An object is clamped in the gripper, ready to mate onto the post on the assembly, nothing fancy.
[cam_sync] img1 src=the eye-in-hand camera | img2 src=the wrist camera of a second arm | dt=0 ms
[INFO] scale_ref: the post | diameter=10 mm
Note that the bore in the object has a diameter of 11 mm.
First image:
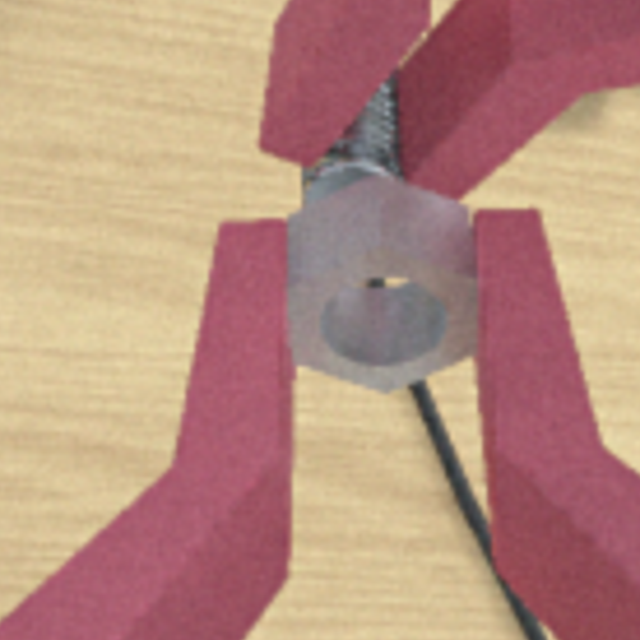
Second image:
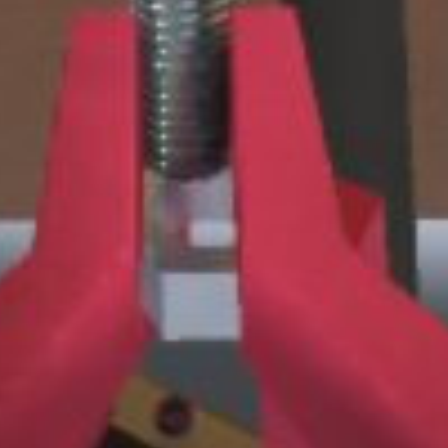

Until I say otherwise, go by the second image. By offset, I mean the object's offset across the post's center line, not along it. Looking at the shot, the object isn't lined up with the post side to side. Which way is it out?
Right
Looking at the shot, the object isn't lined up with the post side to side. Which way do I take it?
Left
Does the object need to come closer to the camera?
No.
